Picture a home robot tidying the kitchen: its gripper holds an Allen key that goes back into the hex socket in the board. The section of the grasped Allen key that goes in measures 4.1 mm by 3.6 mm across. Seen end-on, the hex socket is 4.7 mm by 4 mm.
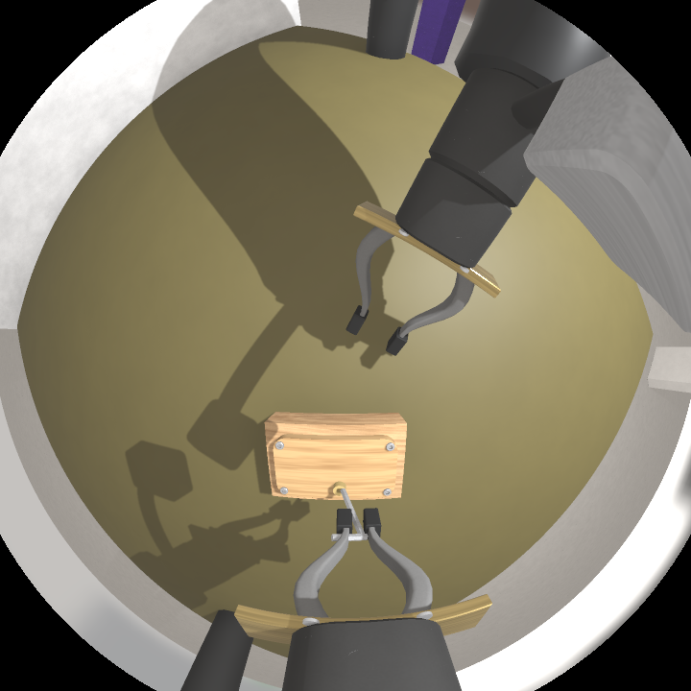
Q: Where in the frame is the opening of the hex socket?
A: [339, 490]

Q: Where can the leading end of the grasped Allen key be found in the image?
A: [343, 490]

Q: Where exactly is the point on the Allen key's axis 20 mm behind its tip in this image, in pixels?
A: [350, 507]

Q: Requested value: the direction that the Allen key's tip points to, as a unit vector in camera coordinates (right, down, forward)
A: [-0.23, -0.04, 0.97]

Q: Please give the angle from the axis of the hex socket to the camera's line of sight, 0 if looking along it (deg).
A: 34.0

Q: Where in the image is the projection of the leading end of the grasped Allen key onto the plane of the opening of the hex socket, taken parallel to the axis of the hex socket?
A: [343, 488]

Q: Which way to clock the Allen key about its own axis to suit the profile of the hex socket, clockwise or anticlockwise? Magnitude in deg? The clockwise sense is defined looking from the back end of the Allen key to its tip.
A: Unclear from this view: somewhere between 10.0 deg clockwise and 39.0 deg anticlockwise. A closer look or another angle would help.

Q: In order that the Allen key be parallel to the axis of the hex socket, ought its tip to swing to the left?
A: No

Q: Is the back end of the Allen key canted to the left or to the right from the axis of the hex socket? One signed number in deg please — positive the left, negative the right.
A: -13.2

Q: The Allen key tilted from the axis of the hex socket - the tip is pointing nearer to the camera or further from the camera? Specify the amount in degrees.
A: 1.8 deg nearer

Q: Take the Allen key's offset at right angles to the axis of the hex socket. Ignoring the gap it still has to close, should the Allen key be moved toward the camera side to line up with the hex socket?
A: No

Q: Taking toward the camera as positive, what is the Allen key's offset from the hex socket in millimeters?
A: 2.0 mm

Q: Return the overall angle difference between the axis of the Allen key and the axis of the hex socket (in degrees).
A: 13.3
